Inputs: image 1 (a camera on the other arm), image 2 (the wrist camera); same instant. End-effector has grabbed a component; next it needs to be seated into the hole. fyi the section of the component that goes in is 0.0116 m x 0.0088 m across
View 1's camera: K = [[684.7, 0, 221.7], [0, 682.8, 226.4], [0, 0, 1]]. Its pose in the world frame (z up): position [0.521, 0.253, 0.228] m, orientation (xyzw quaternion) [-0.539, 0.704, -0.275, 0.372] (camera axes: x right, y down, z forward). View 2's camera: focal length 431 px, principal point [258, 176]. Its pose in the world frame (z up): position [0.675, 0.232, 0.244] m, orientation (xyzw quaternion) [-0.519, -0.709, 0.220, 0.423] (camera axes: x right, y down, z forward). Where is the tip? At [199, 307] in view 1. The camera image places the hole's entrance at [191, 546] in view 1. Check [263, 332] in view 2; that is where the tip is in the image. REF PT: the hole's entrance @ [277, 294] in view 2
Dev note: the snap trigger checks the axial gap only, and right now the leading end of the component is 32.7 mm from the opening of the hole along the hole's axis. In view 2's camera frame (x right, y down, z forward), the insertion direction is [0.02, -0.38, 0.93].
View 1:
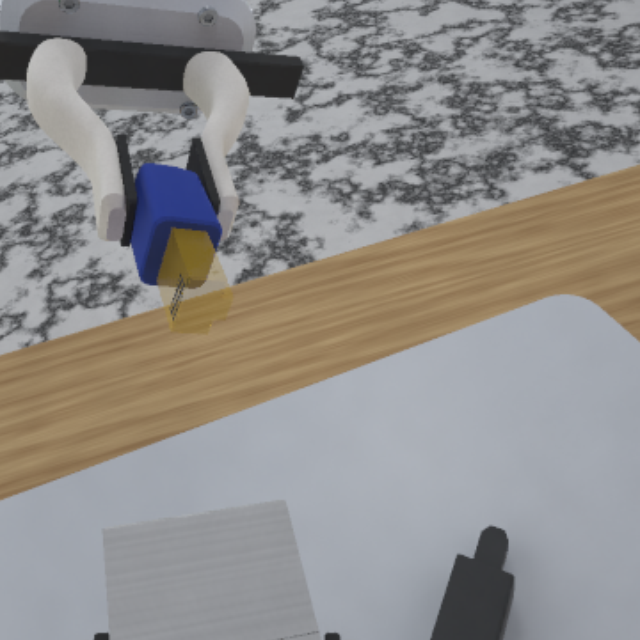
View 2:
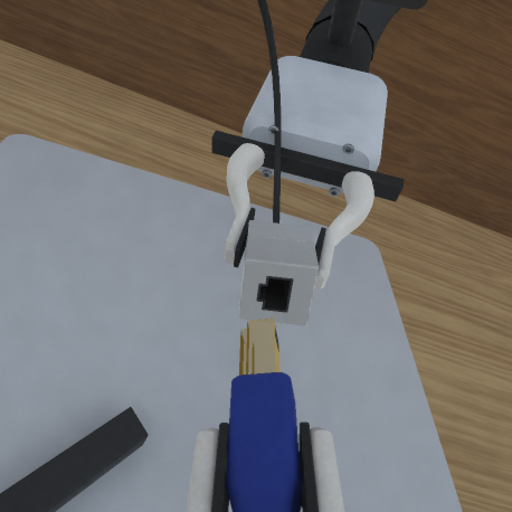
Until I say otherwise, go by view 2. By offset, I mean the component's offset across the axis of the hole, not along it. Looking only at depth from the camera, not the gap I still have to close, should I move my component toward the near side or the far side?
Toward the far side.
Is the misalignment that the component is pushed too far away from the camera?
No
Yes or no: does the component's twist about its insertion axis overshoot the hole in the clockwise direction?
No
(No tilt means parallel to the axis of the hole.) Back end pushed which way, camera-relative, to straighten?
Toward the camera.
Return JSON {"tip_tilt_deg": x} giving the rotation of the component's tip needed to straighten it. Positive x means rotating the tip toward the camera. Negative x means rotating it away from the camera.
{"tip_tilt_deg": -13.0}
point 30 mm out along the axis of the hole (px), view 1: [164, 368]
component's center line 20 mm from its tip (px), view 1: [176, 240]
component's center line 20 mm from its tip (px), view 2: [264, 413]
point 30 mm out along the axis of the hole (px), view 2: [279, 364]
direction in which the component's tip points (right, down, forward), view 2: [0.00, -0.58, 0.82]
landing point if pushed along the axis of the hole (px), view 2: [264, 260]
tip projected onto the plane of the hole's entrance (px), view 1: [239, 504]
